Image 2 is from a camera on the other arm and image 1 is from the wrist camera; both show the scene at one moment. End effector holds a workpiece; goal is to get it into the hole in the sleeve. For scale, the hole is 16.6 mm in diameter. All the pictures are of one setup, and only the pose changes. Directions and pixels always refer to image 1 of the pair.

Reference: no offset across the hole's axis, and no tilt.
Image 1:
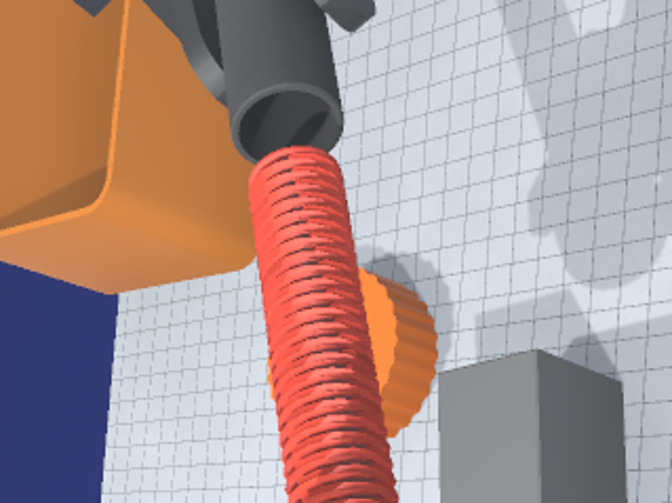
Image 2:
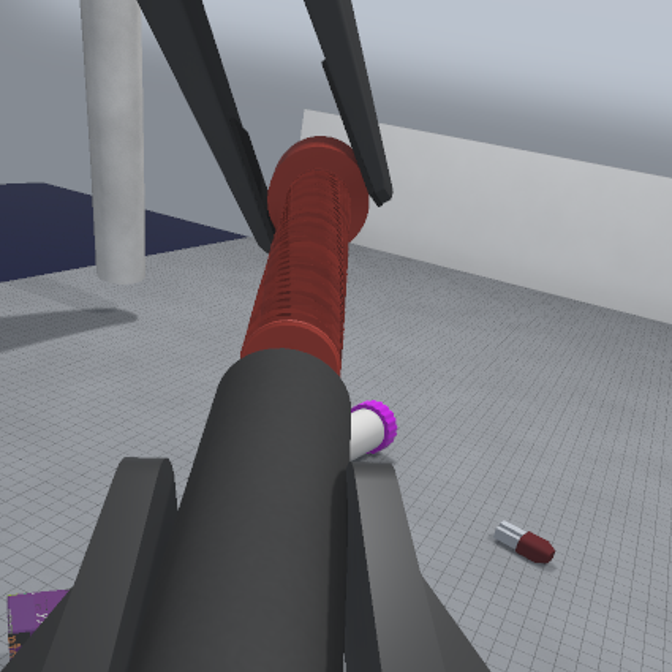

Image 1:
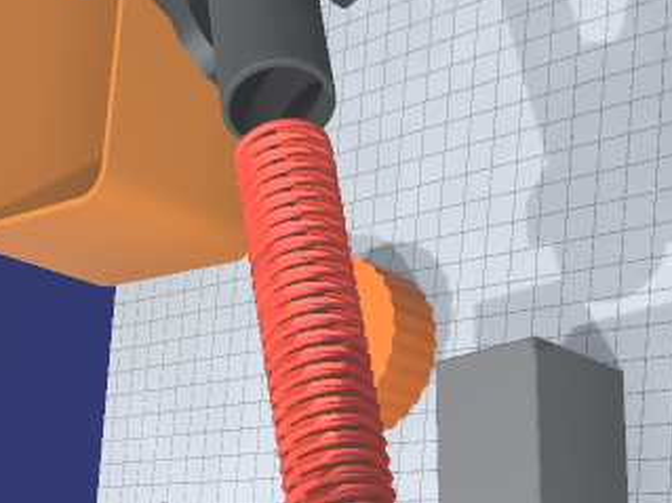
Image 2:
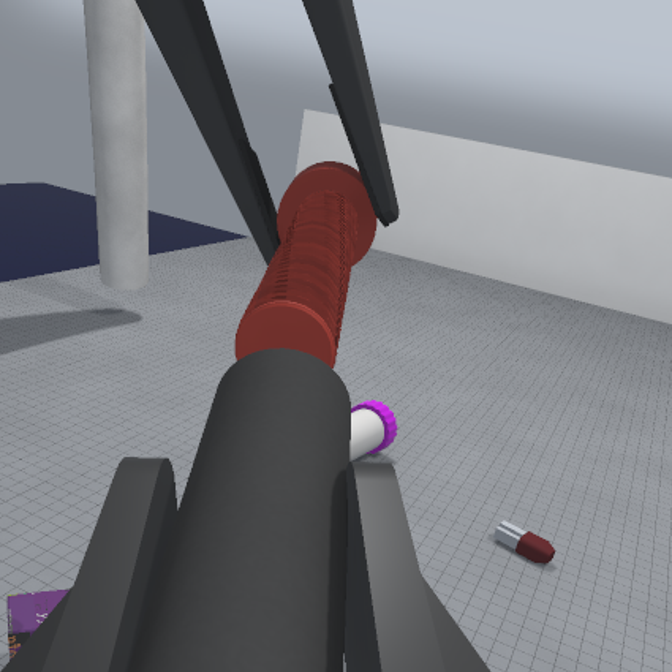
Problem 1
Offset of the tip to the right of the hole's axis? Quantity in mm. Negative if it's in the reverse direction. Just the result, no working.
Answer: -0.4
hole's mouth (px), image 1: (278,107)

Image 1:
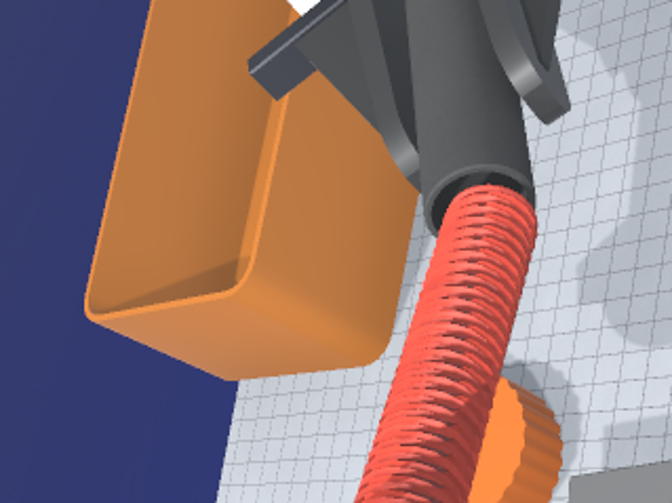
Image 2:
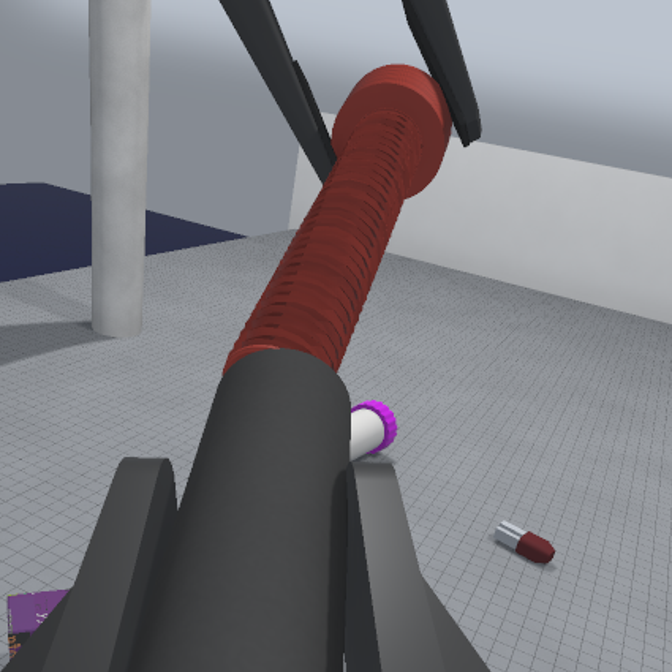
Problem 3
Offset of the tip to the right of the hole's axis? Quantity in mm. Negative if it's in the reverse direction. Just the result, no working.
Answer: 1.8
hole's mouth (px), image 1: (480,210)

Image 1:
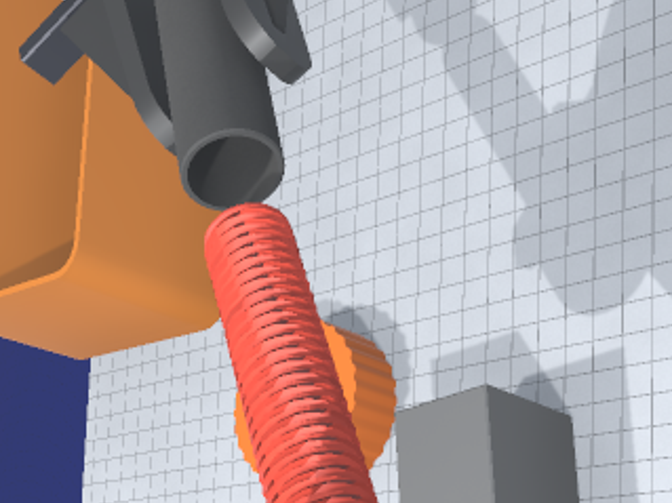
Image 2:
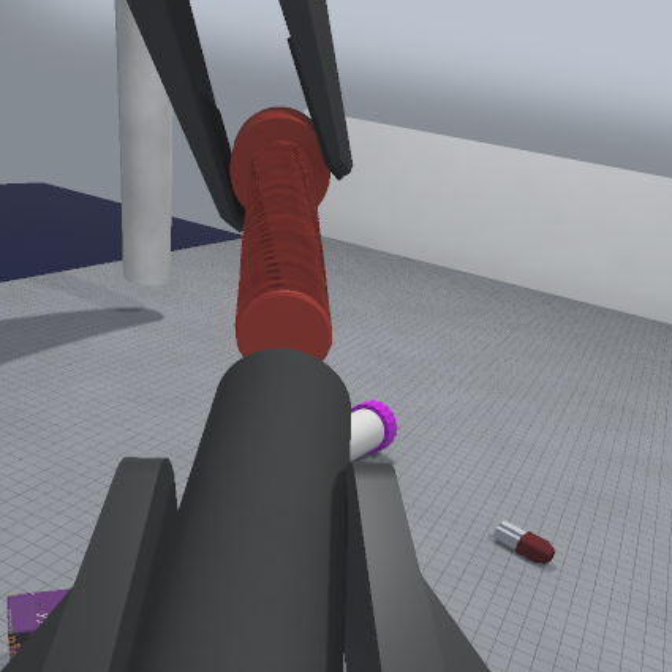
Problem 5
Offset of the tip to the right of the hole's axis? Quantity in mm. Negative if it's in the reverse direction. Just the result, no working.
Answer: 0.5
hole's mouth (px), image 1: (232,172)

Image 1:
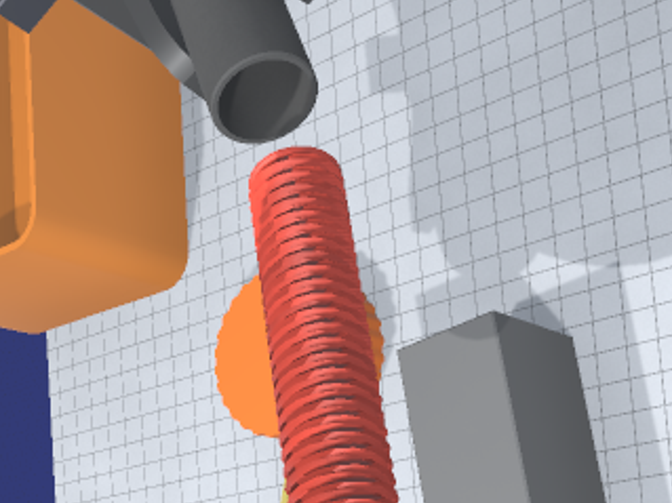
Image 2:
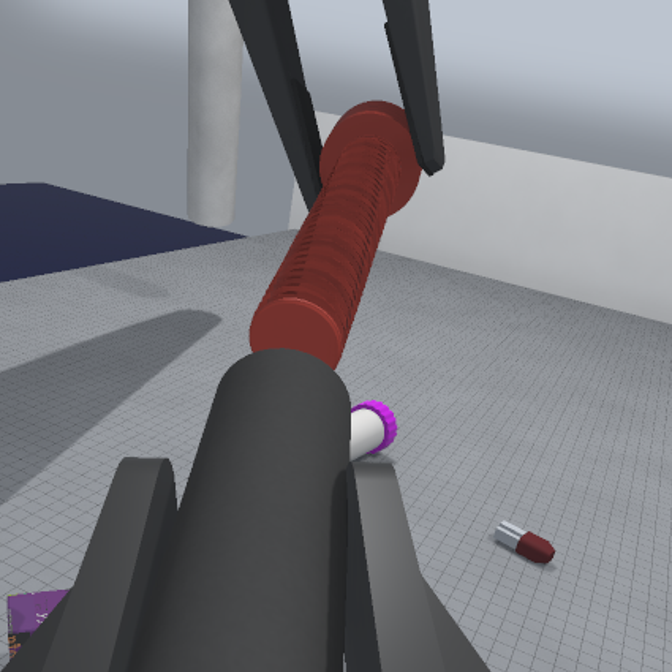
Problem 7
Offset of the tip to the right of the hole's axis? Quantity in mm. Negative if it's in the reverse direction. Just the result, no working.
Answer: 0.0
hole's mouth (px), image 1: (265,101)

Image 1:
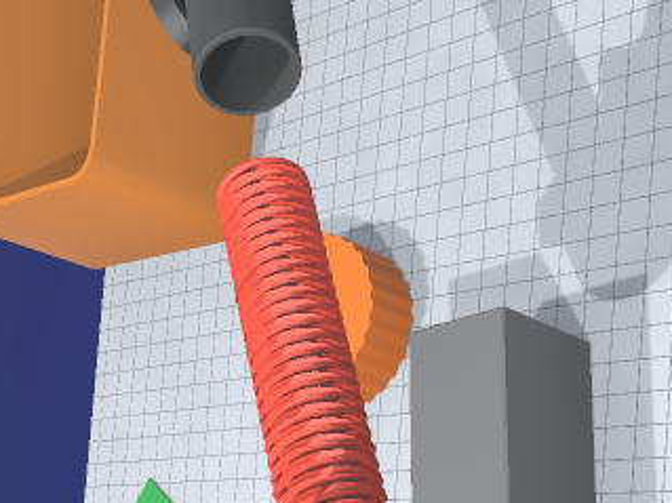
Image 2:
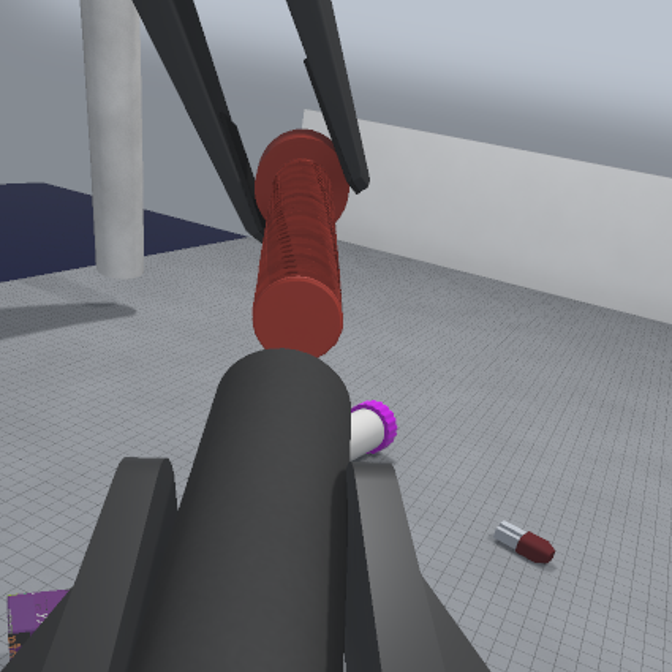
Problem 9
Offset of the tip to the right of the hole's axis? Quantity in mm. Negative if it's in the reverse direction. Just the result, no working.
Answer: 0.0
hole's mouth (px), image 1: (247,74)
